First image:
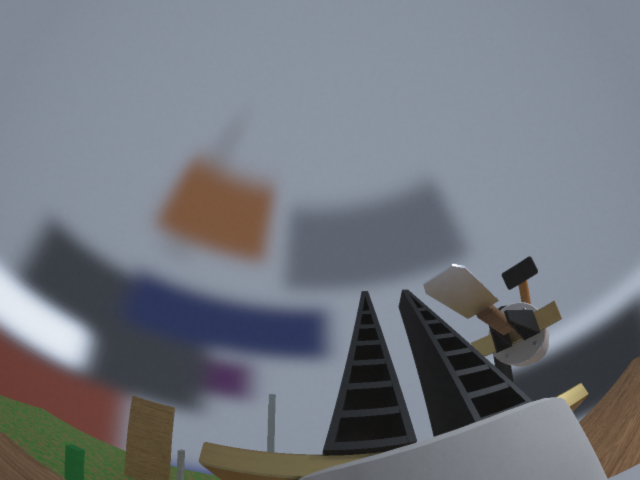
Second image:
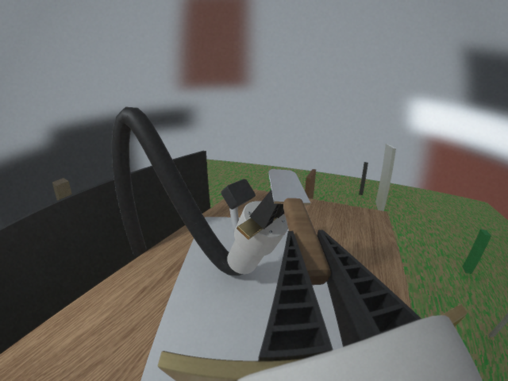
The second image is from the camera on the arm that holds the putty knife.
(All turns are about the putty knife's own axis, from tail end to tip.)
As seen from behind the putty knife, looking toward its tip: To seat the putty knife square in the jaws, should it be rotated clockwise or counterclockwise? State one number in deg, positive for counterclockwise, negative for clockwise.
+4

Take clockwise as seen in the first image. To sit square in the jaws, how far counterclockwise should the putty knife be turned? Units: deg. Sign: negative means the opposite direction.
-4

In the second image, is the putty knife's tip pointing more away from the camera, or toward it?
Away
